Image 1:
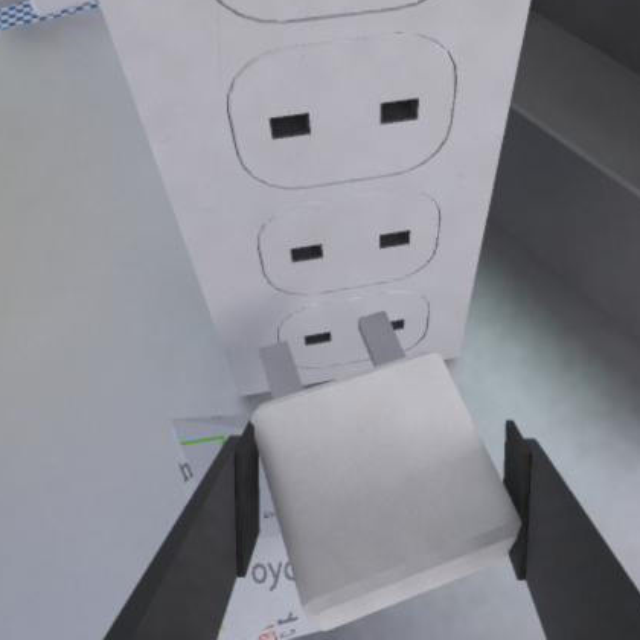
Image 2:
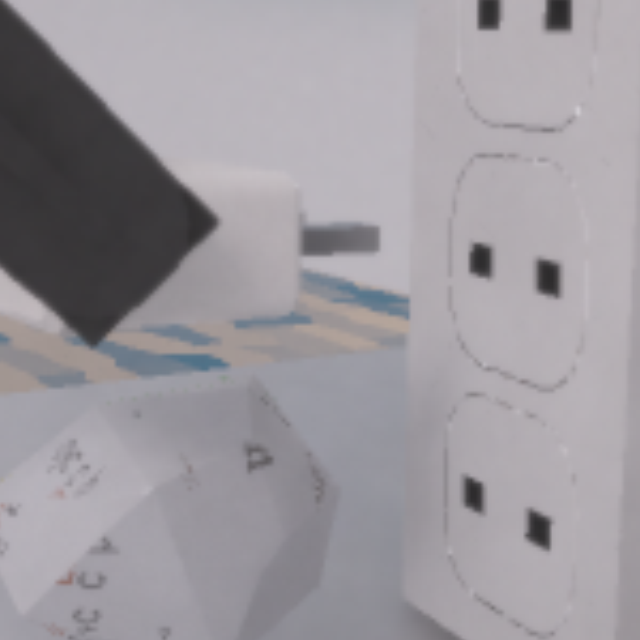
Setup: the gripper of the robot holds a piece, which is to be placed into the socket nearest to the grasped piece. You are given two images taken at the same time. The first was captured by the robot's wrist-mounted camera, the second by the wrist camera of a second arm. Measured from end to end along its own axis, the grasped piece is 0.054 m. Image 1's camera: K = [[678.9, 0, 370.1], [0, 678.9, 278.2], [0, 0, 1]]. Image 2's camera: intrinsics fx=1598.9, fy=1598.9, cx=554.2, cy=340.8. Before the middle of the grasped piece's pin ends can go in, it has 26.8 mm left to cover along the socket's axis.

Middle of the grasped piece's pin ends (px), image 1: (322, 332)
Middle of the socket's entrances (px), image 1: (351, 246)
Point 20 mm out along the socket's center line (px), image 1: (366, 313)
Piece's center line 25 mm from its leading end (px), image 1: (361, 435)
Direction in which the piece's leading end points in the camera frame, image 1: [-0.34, -0.76, 0.56]
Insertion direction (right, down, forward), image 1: [-0.20, -0.79, 0.58]
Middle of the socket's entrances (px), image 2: (513, 268)
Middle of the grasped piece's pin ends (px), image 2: (332, 229)
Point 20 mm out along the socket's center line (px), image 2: (400, 273)
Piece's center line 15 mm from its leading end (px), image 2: (247, 232)
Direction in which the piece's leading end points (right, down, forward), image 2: [0.77, -0.08, 0.63]
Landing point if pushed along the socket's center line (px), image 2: (482, 226)
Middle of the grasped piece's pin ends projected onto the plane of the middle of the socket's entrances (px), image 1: (305, 238)

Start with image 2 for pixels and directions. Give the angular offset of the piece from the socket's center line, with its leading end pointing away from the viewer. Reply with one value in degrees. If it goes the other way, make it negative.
+9

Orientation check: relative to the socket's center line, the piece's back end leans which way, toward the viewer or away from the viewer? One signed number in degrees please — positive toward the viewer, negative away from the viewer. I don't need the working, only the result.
+9

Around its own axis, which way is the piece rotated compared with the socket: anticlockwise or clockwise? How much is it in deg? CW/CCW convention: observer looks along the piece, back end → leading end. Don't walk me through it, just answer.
0 degrees

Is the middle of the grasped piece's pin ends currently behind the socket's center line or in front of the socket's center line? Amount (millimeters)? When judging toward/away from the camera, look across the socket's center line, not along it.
10.1 mm behind

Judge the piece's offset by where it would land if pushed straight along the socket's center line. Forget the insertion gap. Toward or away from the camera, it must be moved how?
Toward the camera
